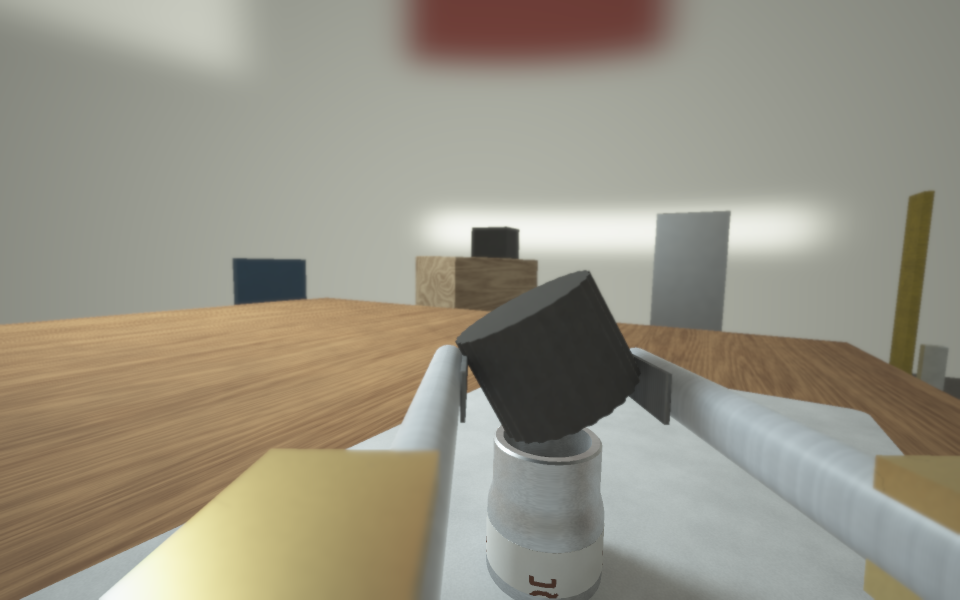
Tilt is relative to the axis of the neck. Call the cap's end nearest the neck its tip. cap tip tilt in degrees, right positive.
29
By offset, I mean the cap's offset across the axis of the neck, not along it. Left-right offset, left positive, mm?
-6.6 mm
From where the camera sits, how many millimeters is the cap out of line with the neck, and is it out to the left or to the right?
6.6 mm, to the right
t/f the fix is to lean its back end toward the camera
false
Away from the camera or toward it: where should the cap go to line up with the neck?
Away from it
